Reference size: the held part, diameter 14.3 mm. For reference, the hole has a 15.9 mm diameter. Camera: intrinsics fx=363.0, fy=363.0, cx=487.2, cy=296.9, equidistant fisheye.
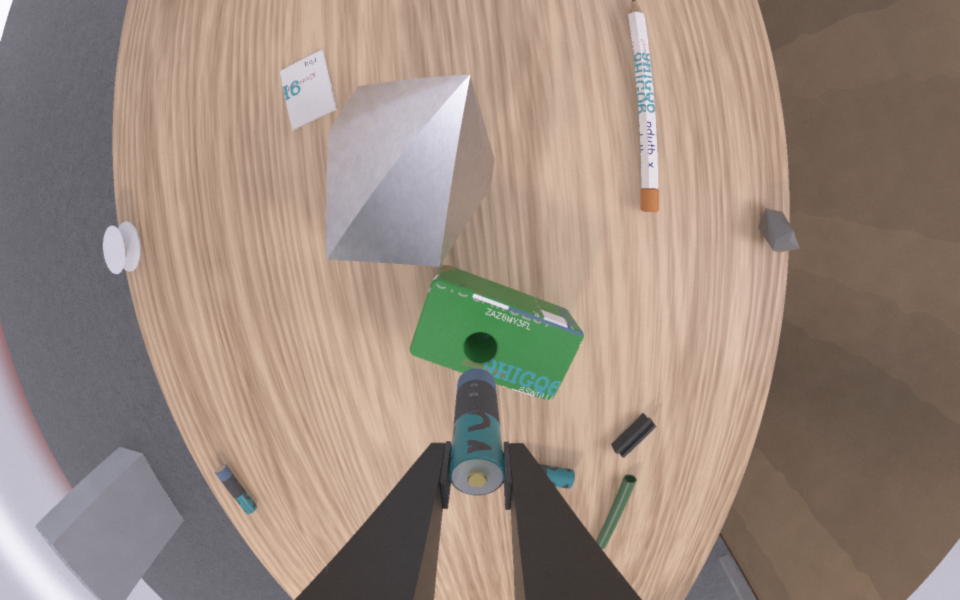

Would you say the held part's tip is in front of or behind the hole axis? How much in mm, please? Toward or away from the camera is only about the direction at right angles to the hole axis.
in front, 0.8 mm
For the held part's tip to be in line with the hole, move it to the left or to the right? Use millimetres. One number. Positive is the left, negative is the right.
-0.8
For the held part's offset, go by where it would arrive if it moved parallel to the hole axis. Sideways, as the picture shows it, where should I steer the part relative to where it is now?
Further right
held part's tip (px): (476, 384)
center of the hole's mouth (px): (480, 348)
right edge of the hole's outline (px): (497, 349)
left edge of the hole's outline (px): (463, 347)
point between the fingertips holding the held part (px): (477, 454)
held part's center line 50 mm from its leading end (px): (477, 477)
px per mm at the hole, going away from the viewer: 2.0
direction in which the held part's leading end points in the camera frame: [-0.03, -0.26, 0.97]
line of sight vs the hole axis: 23°
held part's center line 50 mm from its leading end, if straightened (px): (471, 478)
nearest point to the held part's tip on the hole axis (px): (478, 386)
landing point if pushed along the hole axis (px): (478, 347)
